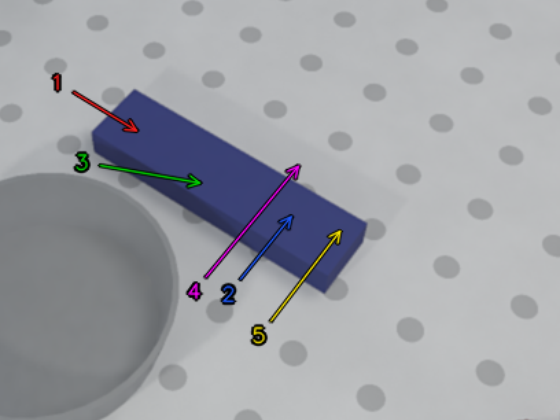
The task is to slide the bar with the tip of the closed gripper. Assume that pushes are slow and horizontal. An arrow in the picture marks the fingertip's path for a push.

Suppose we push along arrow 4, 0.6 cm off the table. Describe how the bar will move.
It slides, and turns counterclockwise by about 45° (seen from above).
